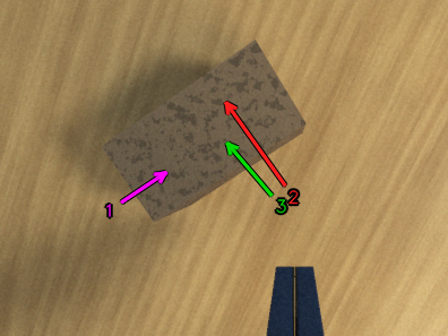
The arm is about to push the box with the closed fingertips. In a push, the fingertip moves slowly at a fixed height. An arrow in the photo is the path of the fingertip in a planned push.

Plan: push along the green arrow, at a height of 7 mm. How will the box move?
It slides along with almost no turn.
